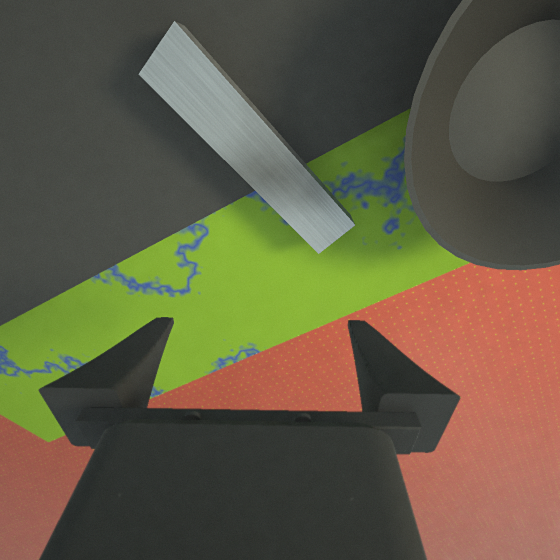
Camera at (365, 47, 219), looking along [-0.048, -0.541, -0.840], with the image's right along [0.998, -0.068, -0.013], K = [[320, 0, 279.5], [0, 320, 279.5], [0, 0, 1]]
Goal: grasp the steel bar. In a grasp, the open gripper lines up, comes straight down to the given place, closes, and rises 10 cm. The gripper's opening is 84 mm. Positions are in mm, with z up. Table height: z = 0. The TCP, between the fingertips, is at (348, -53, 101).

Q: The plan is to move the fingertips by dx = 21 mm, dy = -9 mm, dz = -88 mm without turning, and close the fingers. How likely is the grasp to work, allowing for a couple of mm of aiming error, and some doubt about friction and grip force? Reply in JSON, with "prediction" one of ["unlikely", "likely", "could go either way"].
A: {"prediction": "unlikely"}

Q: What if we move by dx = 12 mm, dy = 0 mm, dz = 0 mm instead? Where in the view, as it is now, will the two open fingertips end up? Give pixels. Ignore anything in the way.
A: (197, 318) and (372, 321)

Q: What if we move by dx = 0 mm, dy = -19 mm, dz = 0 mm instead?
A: (182, 348) and (346, 351)

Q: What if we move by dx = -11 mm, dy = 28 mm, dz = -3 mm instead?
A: (135, 267) and (325, 270)

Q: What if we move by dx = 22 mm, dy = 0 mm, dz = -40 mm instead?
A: (231, 274) and (375, 276)

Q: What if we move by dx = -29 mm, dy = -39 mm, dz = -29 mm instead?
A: (157, 339) and (290, 341)

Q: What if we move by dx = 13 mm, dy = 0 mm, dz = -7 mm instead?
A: (203, 309) and (371, 312)

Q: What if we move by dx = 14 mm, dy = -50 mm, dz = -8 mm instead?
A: (222, 374) and (365, 377)

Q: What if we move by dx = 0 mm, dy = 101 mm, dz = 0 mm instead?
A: (93, 68) and (363, 71)
